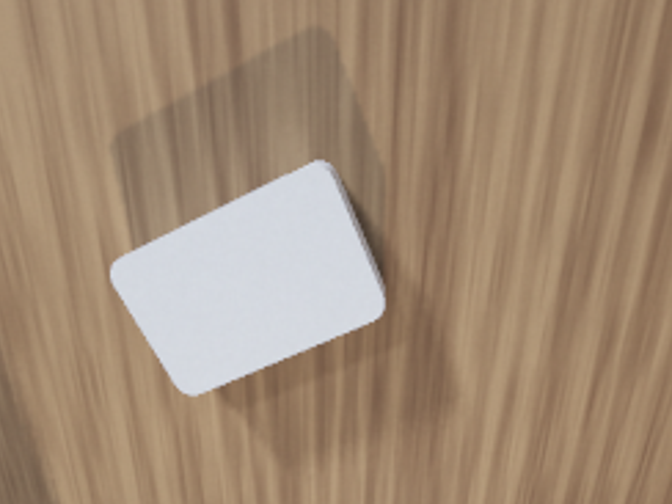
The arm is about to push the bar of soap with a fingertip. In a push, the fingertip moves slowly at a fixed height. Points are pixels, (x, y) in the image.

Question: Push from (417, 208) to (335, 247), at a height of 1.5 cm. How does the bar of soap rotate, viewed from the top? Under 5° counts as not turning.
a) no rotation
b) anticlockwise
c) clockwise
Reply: a
